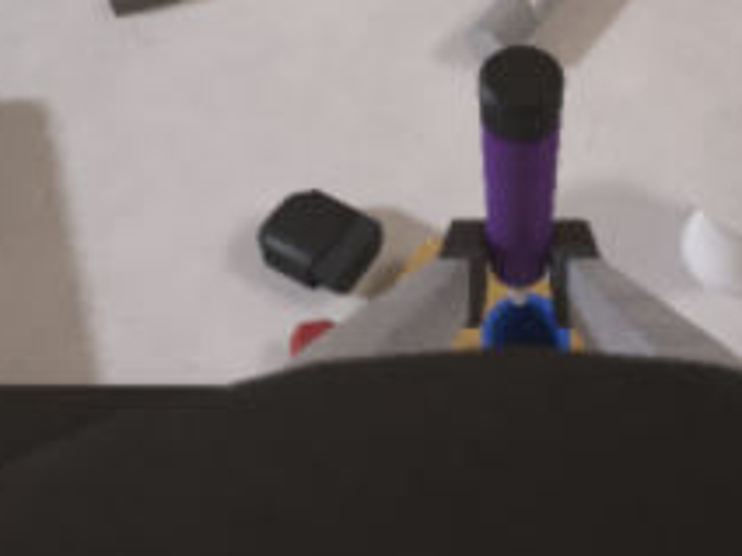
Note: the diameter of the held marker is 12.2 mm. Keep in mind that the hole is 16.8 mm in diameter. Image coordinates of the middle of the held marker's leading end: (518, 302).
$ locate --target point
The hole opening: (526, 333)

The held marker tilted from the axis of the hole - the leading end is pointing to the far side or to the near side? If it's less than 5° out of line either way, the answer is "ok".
far side
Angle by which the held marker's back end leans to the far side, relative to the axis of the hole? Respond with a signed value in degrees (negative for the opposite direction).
-8
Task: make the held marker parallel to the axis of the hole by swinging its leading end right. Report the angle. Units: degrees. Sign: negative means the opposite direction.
0
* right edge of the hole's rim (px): (561, 333)
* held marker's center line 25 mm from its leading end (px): (519, 259)
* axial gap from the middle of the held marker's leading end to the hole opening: 0.0156 m
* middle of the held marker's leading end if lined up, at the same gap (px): (526, 302)
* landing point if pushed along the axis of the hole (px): (519, 334)
